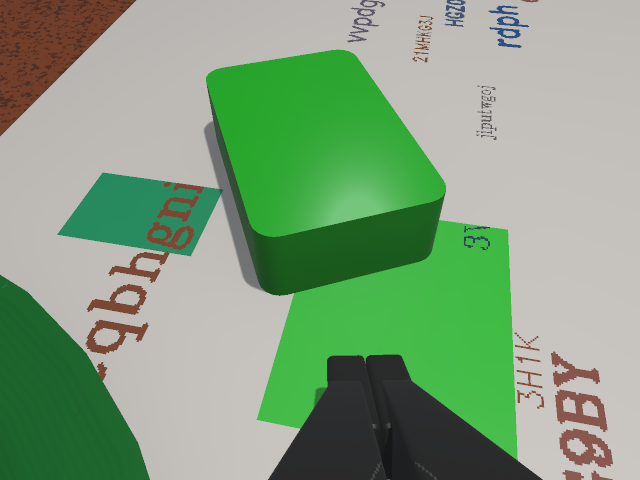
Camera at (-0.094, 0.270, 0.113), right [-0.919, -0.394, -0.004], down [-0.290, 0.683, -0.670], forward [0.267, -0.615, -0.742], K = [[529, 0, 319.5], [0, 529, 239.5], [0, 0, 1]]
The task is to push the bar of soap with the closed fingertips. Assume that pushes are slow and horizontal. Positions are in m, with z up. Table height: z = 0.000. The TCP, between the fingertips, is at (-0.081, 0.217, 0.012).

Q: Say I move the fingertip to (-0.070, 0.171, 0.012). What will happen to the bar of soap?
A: It slides, and turns counterclockwise by about 5° (seen from above).

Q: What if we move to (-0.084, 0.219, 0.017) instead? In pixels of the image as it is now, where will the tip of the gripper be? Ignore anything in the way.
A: (376, 377)
